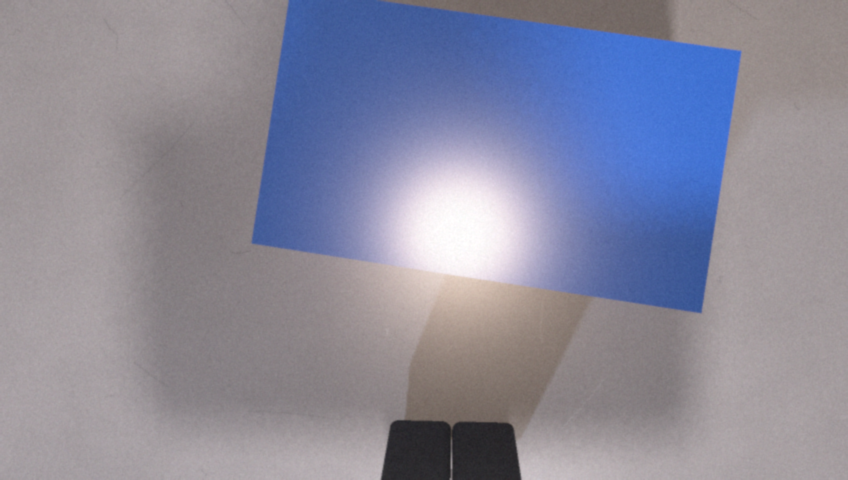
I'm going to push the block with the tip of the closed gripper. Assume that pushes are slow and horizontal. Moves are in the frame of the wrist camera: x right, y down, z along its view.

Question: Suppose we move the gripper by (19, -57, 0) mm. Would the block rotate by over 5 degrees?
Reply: Yes
